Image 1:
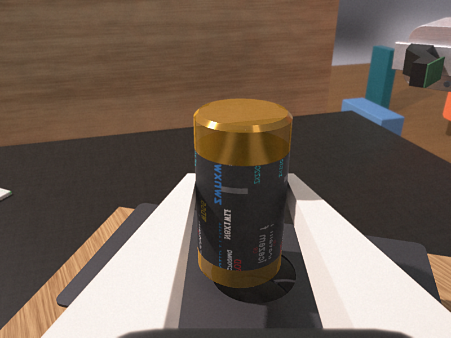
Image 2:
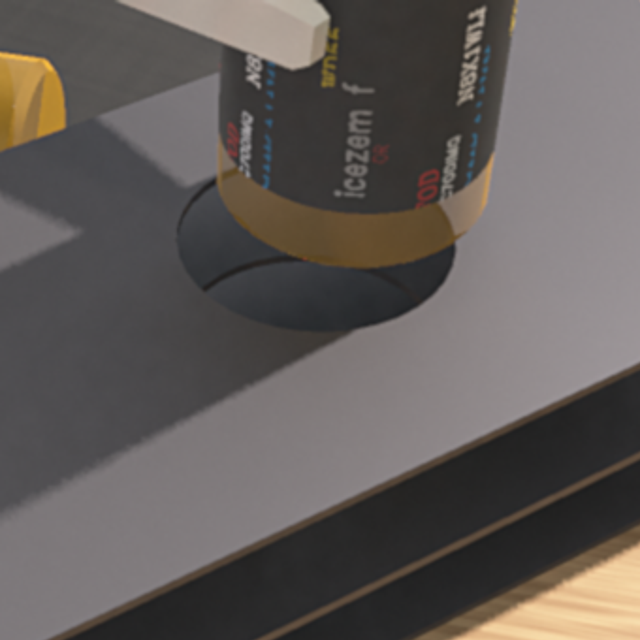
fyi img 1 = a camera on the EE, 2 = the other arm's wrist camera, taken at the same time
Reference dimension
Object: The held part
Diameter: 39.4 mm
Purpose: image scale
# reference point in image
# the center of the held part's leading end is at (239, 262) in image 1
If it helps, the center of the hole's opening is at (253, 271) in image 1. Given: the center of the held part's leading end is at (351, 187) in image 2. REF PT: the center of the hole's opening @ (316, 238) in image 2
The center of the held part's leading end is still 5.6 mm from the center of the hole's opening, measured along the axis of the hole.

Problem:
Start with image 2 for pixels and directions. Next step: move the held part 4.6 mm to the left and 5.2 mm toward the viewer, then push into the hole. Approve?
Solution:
Yes. It's already straight, so go ahead.
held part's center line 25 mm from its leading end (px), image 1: (240, 218)
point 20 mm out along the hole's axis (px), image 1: (254, 238)
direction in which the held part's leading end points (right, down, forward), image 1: [0.00, 0.90, 0.43]
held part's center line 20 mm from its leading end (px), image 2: (361, 73)
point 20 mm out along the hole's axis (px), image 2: (323, 126)
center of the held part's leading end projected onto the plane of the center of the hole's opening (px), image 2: (349, 217)
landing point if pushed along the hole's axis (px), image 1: (239, 271)
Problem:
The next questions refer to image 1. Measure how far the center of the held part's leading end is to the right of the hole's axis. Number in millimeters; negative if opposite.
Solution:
-7.0
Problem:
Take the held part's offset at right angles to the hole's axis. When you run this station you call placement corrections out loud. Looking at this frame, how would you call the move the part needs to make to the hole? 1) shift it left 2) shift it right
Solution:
2
